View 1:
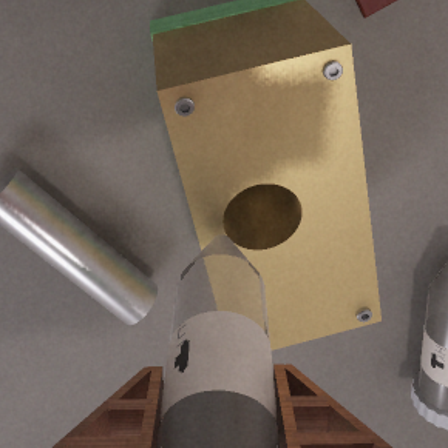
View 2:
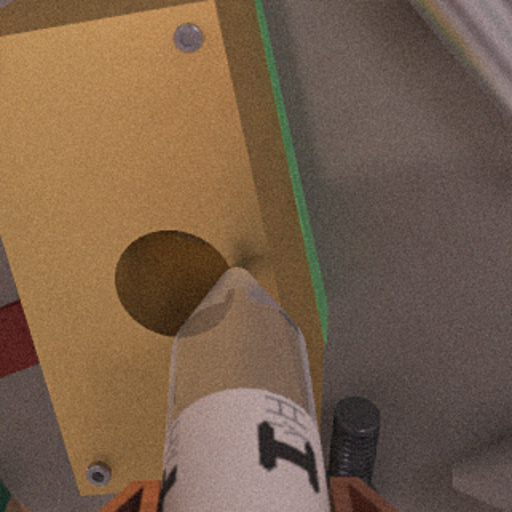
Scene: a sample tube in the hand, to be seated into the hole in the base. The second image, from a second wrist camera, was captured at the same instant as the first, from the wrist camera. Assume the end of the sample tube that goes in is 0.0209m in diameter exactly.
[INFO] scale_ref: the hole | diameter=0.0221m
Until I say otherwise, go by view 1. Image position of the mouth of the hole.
(262, 217)
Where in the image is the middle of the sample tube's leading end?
(221, 242)
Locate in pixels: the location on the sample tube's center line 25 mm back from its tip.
(220, 310)
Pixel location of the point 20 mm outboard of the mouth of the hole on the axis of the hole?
(279, 269)
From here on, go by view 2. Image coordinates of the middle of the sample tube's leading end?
(236, 280)
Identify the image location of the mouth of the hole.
(174, 284)
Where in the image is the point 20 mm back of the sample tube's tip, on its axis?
(239, 361)
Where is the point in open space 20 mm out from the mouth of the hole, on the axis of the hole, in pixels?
(149, 355)
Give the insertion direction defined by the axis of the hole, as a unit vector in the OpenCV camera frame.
[0.11, -0.28, 0.95]
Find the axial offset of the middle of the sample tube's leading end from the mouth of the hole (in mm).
4
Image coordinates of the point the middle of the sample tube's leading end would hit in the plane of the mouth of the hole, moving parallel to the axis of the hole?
(238, 268)
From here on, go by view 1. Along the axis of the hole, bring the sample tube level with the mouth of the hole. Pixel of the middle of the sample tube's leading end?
(219, 233)
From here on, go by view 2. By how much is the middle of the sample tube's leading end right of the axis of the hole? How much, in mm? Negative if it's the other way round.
+10
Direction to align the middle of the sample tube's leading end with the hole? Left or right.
Left
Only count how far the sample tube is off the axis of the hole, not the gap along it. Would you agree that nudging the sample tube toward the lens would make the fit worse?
Yes
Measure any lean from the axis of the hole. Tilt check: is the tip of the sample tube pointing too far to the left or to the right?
left
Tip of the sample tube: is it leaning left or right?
Left.
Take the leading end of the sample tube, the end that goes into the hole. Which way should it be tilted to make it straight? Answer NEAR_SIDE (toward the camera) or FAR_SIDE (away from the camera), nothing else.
FAR_SIDE
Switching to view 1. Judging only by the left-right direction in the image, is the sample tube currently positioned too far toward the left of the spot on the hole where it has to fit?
Yes
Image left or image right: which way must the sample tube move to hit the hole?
Image right
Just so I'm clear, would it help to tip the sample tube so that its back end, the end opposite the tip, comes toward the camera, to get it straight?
No
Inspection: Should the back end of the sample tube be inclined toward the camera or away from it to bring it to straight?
The back end should be inclined 6° away from the camera.
